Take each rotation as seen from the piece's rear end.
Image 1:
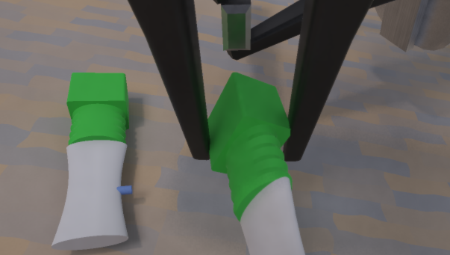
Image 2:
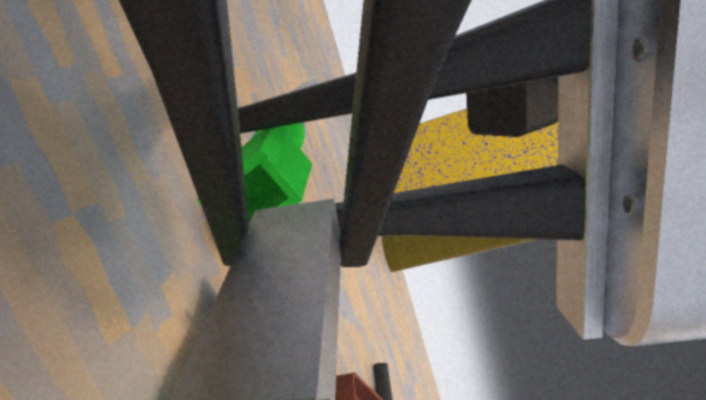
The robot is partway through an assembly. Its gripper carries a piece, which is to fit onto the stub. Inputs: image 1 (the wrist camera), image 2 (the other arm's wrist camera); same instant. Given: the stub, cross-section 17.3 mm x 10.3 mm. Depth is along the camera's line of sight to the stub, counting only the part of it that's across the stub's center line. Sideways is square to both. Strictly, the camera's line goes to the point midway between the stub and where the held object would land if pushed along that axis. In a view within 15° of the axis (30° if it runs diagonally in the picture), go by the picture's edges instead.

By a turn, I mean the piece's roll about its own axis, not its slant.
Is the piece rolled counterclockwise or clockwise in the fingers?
clockwise
